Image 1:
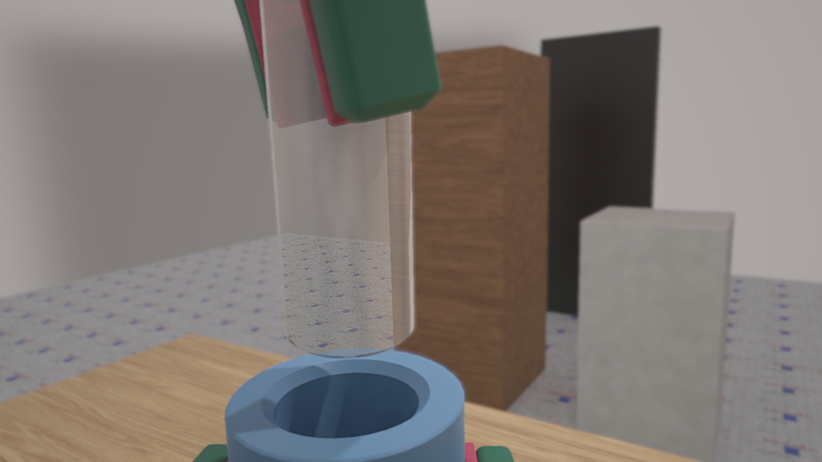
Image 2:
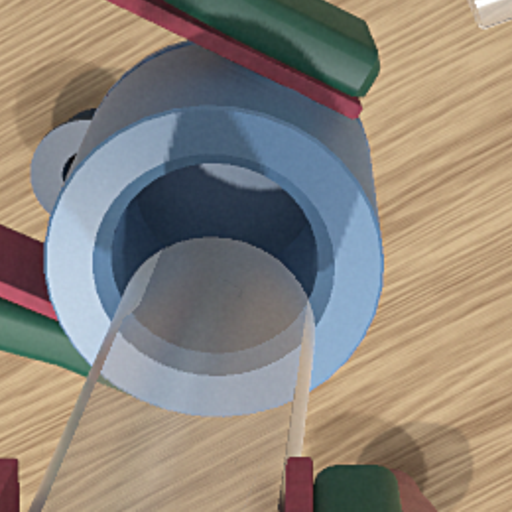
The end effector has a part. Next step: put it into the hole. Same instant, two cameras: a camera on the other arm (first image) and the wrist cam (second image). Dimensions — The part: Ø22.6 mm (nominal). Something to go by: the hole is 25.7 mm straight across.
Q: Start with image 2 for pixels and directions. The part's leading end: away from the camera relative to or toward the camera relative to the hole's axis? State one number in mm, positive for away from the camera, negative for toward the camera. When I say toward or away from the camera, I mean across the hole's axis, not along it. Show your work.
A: Image 2: tip at (217, 325), hole at (213, 267)
Image 1: tip at (350, 331), hole at (347, 393)
Let g be the gap along the axis, d the offset away from image 2's camera, and s the offset to the right in image 2
s ≈ 1.4 mm
In image 2 it looks 6.3 mm out along the axis: 0.46 g + 0.89 d - 0.01 s = 6.3
In image 1 it looks 10.5 mm out along the axis: 0.9 g + 0.09 d + 0.43 s = 10.5
Solving: g = 10.8 mm, d = 1.5 mm
Answer: 1.5
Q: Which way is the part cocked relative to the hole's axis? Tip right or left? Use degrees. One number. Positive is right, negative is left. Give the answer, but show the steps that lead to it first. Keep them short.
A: Tip at (217, 325)
30 mm back along its center line: (174, 482)
If it were straight, that would be at (196, 489)
The difference has a component of 23.1 px left
At about 10.84 px/mm, that's 23.1 / 10.84 = 2.1 mm
Its tail end leans asin(2.1 / 30) = 4° that way, so its tip points right
Answer: 4
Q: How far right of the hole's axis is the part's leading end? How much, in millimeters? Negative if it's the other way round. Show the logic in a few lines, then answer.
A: Tip at (217, 325), hole at (213, 267)
Gap along the axis ≈ 10.9 mm
Pushed straight in, it lands at (223, 280)
Its miss has a component of 11.3 px right
Scale that way ≈ 8.16 px/mm
Offset = 11.3 / 8.16 = 1.4 mm
Answer: 1.4
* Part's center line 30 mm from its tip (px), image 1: (342, 163)
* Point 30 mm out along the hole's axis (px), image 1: (338, 227)
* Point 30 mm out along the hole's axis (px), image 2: (193, 406)
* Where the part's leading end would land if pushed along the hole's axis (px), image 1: (353, 388)
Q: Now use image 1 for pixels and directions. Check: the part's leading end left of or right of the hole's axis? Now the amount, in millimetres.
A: Right, 1.2 mm
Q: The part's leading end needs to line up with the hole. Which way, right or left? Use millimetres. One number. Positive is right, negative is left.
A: -1.2
